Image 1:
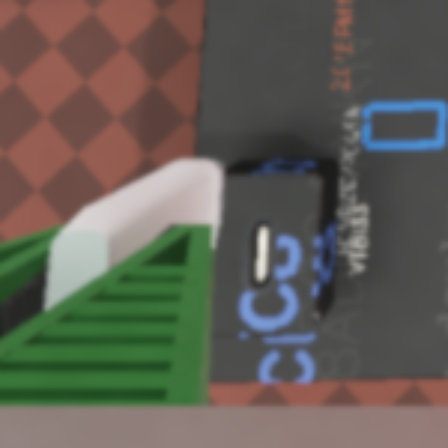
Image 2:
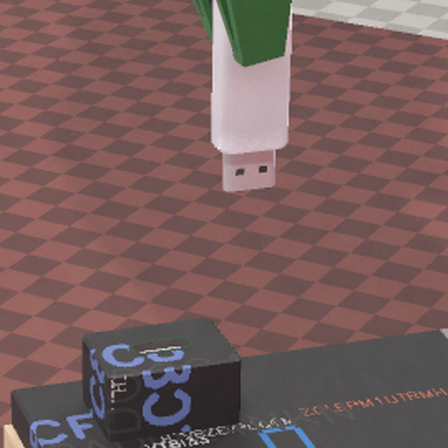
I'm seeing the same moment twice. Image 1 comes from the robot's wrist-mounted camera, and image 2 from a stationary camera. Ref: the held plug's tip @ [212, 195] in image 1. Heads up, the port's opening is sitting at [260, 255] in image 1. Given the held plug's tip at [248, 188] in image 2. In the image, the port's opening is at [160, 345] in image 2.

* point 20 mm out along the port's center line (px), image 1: [210, 300]
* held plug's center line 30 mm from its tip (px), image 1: [103, 266]
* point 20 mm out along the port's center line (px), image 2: [161, 227]
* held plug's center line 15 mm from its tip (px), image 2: [250, 94]
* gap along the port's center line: 25.3 mm
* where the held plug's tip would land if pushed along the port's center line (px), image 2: [244, 337]
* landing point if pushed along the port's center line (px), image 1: [274, 155]
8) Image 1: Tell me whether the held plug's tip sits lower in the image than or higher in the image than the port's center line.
higher
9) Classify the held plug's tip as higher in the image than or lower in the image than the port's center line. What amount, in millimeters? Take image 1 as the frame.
higher, 13.4 mm
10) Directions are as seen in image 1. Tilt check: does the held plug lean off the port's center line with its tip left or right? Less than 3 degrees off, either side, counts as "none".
none
